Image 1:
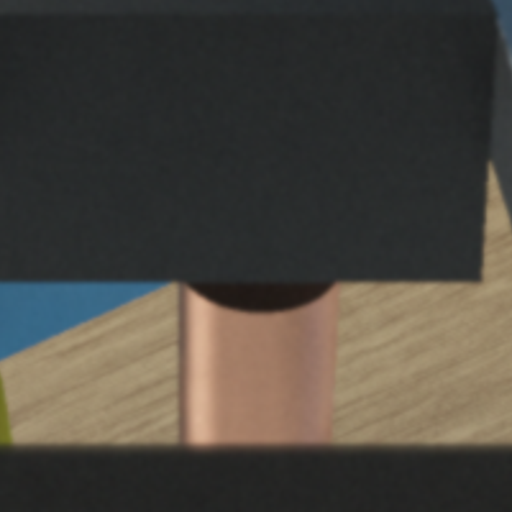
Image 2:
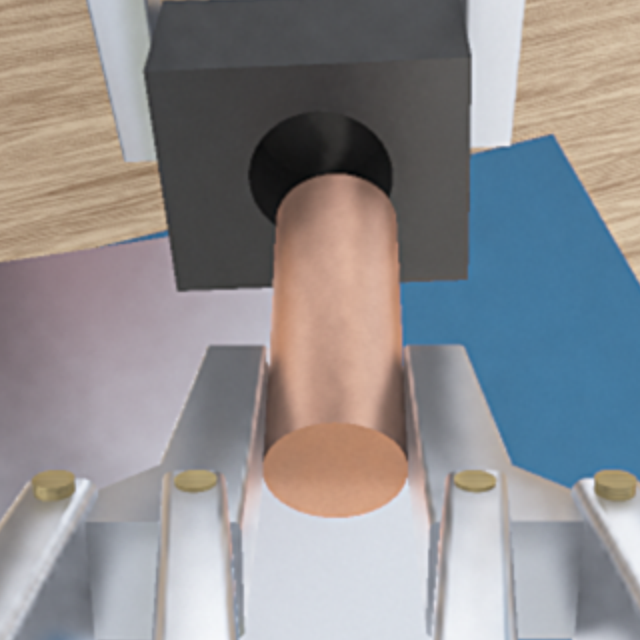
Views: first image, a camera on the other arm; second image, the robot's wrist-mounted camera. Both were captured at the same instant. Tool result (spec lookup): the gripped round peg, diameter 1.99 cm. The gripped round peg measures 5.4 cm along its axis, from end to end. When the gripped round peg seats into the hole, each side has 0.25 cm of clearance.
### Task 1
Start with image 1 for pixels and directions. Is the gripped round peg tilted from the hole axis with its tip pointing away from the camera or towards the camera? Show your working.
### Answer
Tip at [259, 261]
20 mm back along its center line: [256, 389]
If it were straight, that would be at [258, 402]
The difference has a component of 11.6 px away from the camera
At about 4.56 px/mm, that's 11.6 / 4.56 = 2.5 mm
Its back end leans asin(2.5 / 20) = 7° that way, so its tip points towards the camera
=> towards
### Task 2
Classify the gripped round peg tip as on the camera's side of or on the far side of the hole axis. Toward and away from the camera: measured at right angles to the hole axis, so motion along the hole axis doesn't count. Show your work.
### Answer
Image 1: tip at [259, 261], hole at [238, 193]
Image 2: tip at [336, 224], hole at [320, 178]
Let g be the gap along the axis, d the offset away from image 1's camera, and s the offset to the right in image 1
s ≈ 2.5 mm
In image 1 it looks 8.2 mm out along the axis: 0.89 g - 0.45 d = 8.2
In image 2 it looks 7.4 mm out along the axis: 0.48 g + 0.87 d - 0.07 s = 7.4
Solving: g = 10.6 mm, d = 2.8 mm
=> far side
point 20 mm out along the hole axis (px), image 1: [238, 340]
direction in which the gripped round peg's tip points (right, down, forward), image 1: [0.01, -0.89, -0.46]
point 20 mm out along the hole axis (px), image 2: [320, 239]
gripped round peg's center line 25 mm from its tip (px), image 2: [336, 326]
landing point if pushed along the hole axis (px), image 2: [336, 192]
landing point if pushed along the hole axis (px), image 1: [259, 182]
